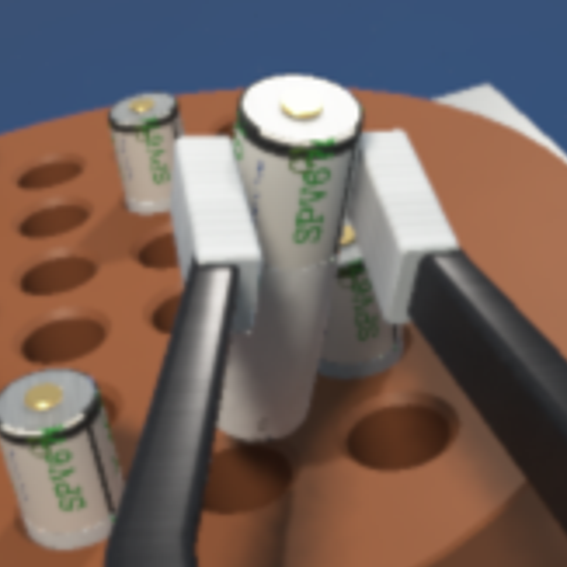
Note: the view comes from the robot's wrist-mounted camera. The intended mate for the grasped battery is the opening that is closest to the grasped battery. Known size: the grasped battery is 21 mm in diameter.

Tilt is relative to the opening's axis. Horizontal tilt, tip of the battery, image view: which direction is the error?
Left
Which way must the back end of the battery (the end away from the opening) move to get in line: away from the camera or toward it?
Away from the camera
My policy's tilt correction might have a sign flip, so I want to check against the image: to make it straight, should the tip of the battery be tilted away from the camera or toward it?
The tip should be tilted toward the camera.
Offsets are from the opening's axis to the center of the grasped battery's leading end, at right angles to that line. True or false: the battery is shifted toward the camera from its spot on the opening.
False
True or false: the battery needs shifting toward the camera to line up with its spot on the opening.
True
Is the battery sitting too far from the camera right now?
Yes
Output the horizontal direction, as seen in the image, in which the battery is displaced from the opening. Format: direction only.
right
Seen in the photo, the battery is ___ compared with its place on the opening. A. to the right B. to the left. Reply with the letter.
A
